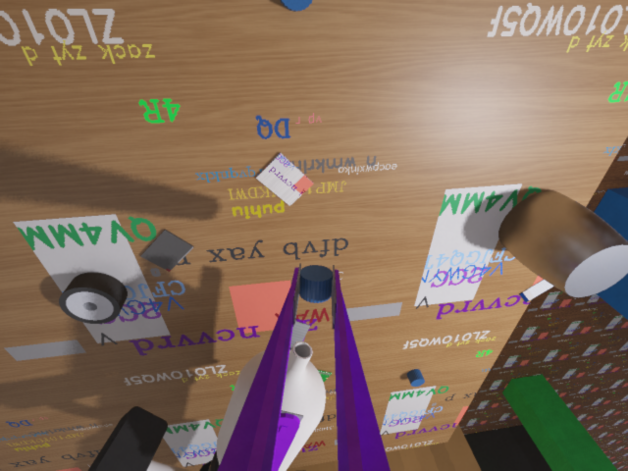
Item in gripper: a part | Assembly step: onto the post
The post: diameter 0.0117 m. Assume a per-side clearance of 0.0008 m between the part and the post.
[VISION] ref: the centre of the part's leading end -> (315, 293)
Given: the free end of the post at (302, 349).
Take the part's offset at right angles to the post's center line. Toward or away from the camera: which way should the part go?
Toward the camera
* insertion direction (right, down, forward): [-0.32, 0.79, 0.51]
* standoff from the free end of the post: 29.5 mm
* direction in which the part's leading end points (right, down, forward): [-0.05, 0.92, 0.39]

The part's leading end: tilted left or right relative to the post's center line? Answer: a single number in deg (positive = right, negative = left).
19
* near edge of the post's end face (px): (299, 357)
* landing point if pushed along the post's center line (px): (299, 327)
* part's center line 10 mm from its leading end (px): (316, 278)
